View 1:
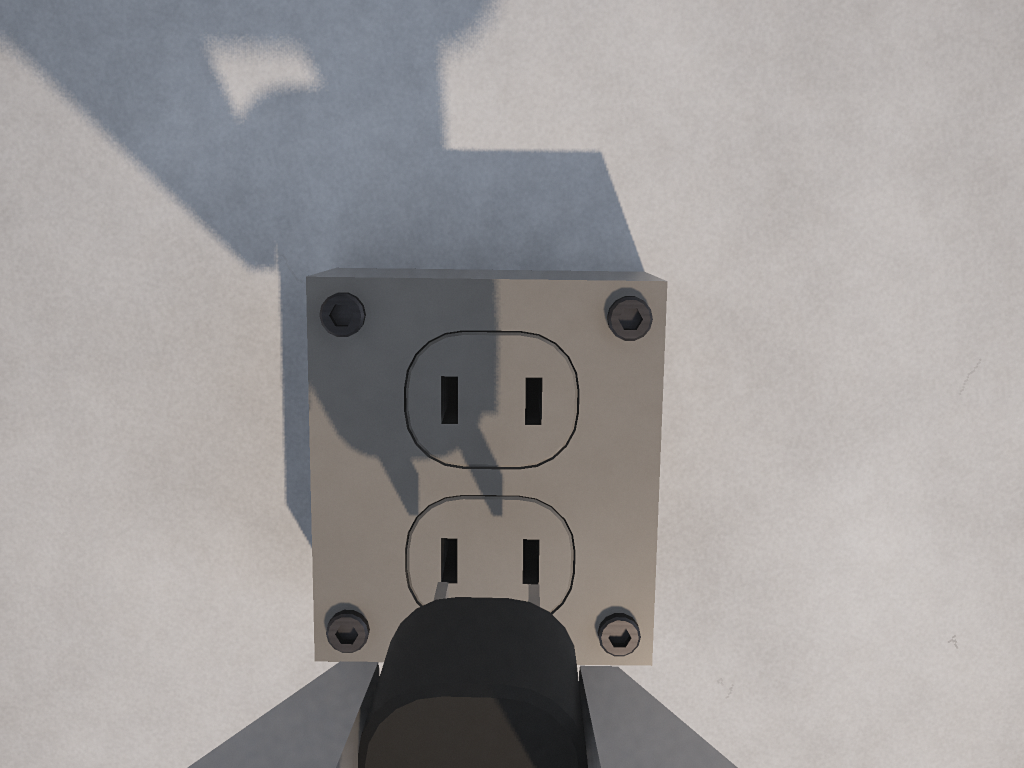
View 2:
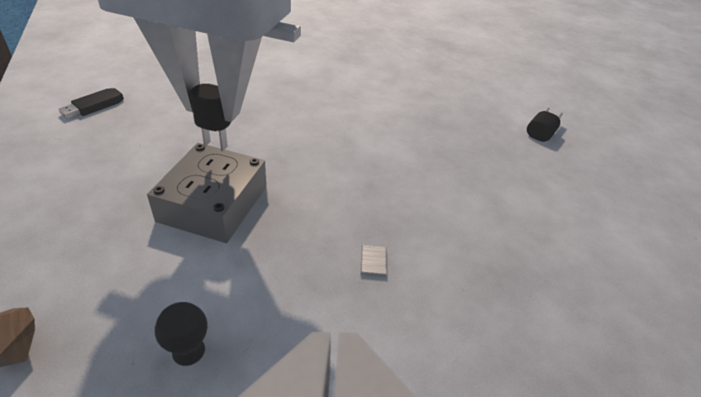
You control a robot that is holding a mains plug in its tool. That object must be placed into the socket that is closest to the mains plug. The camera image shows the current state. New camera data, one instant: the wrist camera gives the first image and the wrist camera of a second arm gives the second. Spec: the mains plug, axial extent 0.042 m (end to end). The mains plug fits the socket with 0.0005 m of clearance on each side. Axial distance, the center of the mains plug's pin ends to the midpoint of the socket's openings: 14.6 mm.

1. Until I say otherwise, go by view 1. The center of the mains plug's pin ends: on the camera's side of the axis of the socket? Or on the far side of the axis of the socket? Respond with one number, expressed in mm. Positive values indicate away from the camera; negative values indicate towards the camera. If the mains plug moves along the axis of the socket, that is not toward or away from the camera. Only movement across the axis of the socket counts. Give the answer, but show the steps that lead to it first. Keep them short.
View 1: tip at x=488, y=603, socket at x=490, y=561
View 2: tip at x=215, y=146, socket at x=217, y=164
Let g be the gap along the axis, d the offset away from view 1's camera, and s the offset to the right in view 1
s ≈ 0.1 mm
In view 1 it looks 5.8 mm out along the axis: 0.34 g + 0.94 d = 5.8
In view 2 it looks 11.9 mm out along the axis: 0.79 g + 0.49 d + 0.37 s = 11.9
Solving: g = 14.4 mm, d = 1.0 mm
Answer: +1.0
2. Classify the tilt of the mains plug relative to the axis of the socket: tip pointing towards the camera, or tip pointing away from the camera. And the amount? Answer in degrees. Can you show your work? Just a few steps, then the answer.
If it were straight, the mains plug would be seen about 22° from end-on
It's seen about 23° from end-on
Its back end leans 23 - 22 = 1° away from the camera, so its tip points towards the camera
Answer: 1 degree towards
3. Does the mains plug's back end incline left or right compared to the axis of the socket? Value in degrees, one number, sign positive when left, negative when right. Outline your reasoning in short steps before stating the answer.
Tip at x=488, y=603
30 mm back along its center line: x=477, y=712
If it were straight, that would be at x=481, y=709
The difference has a component of 3.6 px left
At about 9.05 px/mm, that's 3.6 / 9.05 = 0.4 mm
Its back end leans asin(0.4 / 30) = 1° that way, so its tip points right
Answer: +1
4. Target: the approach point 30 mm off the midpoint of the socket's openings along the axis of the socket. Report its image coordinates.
x=484, y=645
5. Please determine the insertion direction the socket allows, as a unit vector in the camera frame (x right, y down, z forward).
[0.00, -0.17, 0.99]
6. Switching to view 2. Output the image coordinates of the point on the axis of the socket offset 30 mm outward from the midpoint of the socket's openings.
x=212, y=128
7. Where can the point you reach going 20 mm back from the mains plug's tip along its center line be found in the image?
x=212, y=121
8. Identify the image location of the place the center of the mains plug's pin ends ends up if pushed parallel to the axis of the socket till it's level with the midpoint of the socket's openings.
x=218, y=163
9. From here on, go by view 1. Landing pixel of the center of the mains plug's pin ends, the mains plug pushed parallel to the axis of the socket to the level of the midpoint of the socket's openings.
x=490, y=566
